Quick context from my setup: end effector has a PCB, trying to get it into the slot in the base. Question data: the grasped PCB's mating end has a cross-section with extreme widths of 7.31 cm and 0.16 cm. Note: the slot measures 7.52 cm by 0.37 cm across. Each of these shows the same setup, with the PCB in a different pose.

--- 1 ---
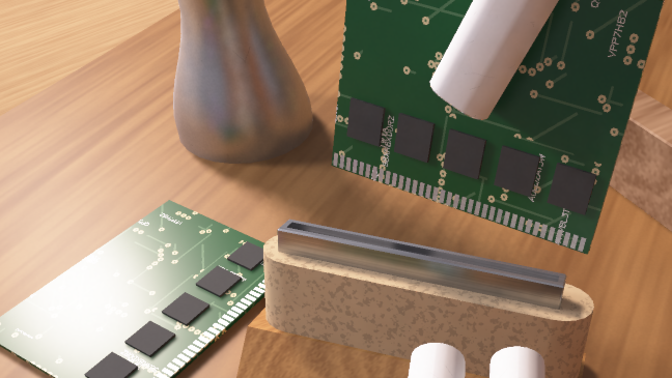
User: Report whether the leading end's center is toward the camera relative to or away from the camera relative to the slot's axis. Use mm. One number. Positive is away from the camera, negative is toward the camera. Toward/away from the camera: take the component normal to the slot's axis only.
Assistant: -1.1
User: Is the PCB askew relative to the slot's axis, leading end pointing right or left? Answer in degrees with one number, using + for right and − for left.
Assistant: -4
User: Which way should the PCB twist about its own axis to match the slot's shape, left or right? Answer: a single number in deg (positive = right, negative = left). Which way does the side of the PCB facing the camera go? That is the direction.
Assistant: +11
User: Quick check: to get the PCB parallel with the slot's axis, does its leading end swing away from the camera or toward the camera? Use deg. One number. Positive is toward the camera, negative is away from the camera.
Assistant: 0

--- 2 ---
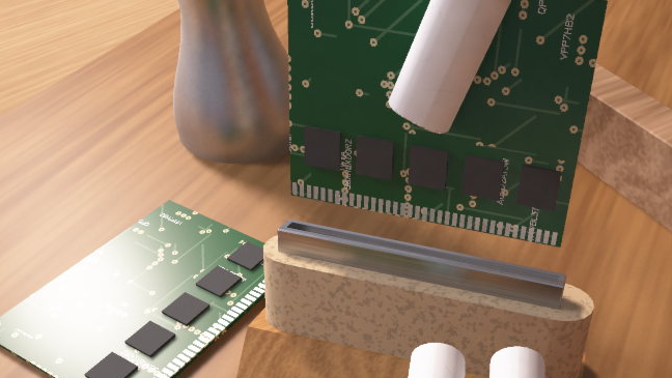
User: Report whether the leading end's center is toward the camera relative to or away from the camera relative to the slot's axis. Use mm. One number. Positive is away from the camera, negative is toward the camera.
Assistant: 0.0
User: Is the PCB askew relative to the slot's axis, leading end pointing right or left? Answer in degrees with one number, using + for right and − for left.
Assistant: 0
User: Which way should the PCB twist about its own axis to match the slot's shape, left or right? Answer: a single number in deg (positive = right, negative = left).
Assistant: 0
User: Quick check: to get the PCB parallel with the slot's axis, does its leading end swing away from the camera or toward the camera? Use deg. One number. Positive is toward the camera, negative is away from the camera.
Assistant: 0

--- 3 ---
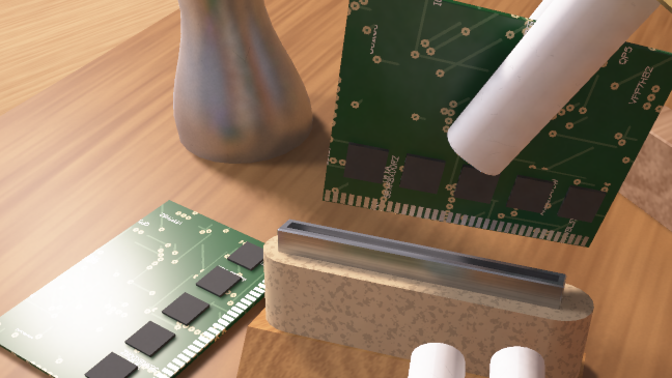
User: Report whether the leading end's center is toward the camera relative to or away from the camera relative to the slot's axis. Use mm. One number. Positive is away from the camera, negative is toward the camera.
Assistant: +3.3
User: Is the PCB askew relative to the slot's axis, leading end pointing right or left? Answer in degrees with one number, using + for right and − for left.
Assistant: -9
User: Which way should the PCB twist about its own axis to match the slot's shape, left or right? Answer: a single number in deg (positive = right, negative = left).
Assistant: -17
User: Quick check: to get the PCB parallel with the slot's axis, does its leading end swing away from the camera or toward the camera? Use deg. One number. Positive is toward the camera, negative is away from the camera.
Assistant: +17

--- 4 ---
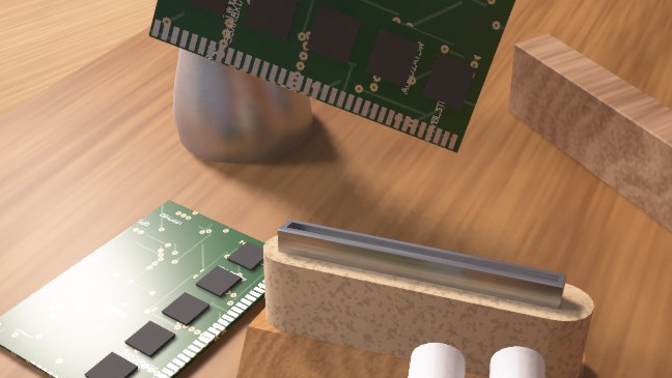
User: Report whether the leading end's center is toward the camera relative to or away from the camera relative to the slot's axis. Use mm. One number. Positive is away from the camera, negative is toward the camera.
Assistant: -2.1
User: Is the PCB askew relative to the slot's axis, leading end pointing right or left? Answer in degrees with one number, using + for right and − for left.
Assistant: -17
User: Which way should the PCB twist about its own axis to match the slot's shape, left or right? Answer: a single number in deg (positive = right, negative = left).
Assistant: -17
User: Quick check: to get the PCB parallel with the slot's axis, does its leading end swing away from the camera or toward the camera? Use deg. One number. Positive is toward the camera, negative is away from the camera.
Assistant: -12

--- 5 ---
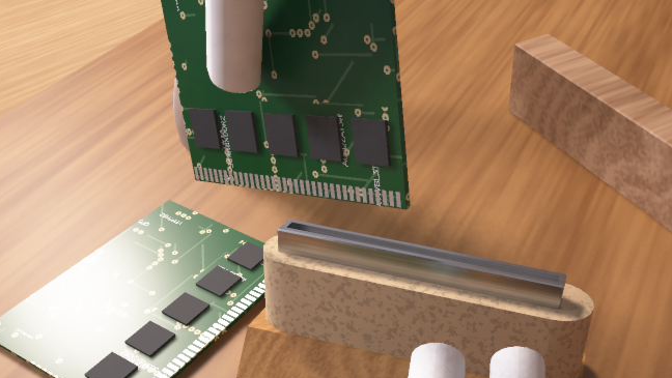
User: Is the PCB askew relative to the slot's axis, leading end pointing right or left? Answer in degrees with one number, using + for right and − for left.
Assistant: +8
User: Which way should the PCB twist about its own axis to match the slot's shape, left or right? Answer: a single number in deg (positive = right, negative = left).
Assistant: +19
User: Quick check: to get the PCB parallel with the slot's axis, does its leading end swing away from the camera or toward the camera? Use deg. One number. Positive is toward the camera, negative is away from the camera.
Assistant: -9

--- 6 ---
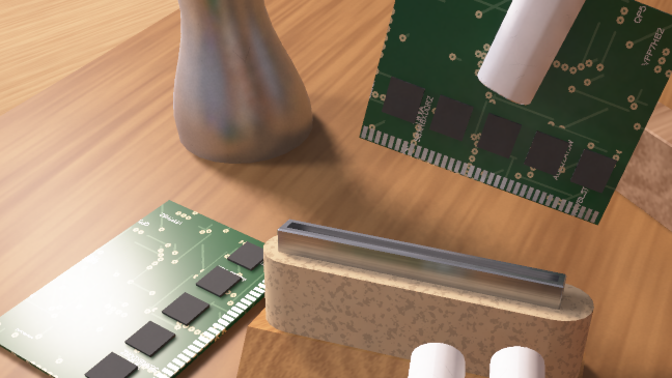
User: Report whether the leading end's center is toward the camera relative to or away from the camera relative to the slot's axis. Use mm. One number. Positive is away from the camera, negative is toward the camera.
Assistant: +23.0
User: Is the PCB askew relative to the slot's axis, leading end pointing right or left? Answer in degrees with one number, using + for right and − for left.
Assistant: -12
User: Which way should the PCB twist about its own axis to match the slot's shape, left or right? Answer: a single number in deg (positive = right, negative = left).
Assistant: -6
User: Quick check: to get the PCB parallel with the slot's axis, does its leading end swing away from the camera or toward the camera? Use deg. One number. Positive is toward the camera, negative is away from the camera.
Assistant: +2

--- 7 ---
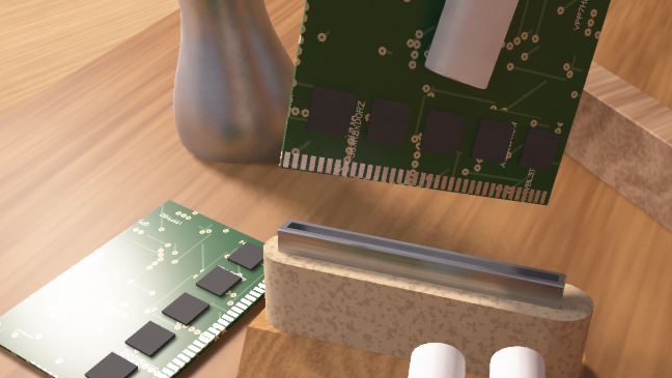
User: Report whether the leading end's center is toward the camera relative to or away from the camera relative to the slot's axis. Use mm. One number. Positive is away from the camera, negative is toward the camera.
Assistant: +0.1
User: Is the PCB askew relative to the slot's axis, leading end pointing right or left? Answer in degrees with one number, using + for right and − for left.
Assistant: -9
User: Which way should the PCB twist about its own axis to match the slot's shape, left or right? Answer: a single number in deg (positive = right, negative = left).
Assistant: -34
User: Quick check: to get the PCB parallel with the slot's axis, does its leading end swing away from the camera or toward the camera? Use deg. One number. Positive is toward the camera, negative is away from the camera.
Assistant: -7

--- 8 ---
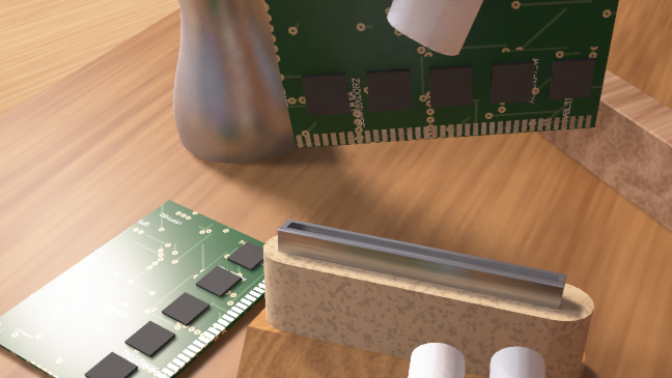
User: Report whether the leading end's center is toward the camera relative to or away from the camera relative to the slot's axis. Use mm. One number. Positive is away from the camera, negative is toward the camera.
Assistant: -1.3
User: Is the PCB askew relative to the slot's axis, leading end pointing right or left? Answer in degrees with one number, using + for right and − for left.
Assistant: +5
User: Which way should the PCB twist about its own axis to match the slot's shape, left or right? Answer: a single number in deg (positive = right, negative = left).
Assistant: -22
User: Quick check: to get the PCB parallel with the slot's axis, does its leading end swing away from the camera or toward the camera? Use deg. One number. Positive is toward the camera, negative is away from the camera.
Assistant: +21
